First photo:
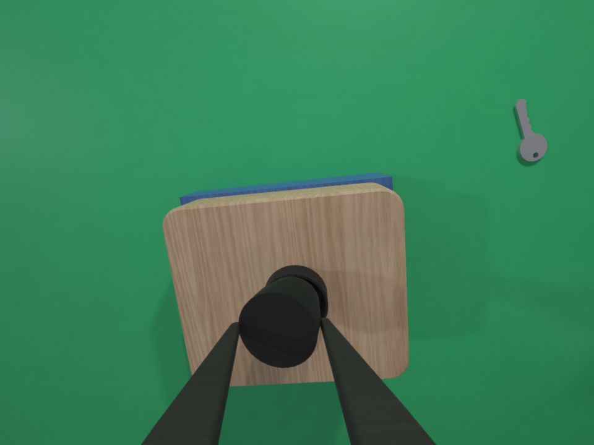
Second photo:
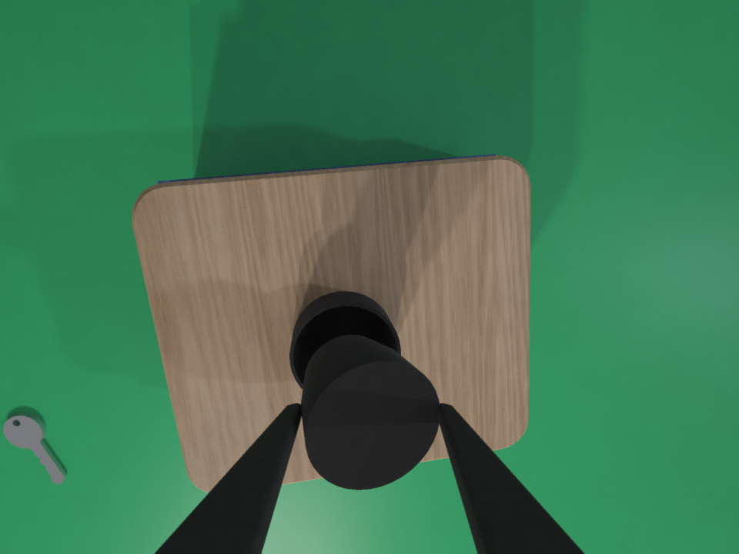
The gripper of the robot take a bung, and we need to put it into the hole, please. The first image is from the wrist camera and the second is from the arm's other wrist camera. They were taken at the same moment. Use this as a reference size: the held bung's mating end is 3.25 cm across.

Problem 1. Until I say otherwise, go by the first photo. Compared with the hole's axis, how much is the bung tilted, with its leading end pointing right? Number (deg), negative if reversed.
10

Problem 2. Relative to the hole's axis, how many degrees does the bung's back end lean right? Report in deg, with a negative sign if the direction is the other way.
-10

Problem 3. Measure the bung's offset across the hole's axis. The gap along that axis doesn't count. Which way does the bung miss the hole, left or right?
left

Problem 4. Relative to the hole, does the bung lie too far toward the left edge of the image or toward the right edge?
It lies too far toward the left edge.

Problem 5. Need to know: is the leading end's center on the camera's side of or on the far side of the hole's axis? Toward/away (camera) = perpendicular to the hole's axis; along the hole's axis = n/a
camera's side

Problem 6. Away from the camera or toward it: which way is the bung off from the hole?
toward
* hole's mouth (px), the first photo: (294, 306)
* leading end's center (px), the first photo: (293, 301)
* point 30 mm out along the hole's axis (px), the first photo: (289, 339)
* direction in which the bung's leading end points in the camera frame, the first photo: [0.23, -0.20, 0.95]
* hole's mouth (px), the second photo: (346, 356)
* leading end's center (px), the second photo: (347, 375)
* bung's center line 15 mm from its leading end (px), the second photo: (361, 399)
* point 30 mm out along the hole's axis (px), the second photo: (354, 407)
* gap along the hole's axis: 0.4 cm
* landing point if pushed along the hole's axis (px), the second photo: (346, 369)
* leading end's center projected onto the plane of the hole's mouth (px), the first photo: (293, 297)

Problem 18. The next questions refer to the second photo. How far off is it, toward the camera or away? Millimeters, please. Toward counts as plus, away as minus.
-5 mm
